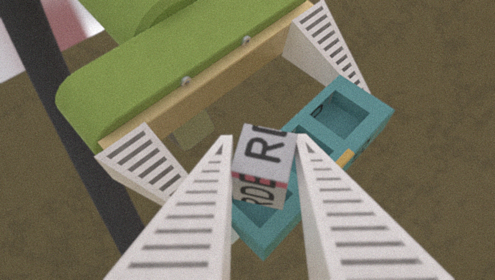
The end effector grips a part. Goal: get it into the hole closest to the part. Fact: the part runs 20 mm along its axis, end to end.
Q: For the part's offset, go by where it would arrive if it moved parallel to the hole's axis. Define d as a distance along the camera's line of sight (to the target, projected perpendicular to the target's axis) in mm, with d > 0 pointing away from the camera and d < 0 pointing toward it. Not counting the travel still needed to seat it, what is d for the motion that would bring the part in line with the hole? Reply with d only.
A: 1.3
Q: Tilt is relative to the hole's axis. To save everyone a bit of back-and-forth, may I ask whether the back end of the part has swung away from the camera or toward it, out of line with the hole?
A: Away
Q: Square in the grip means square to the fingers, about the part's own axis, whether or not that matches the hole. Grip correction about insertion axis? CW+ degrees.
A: -15°
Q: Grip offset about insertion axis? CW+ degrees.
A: +15°
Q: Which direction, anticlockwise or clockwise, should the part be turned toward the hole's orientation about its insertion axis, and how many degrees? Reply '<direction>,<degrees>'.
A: clockwise,30
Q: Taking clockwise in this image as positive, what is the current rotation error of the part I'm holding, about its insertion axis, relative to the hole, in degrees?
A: -30°
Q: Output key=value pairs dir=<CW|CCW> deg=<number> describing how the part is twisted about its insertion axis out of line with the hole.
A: dir=CCW deg=30
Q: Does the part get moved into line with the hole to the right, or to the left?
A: left
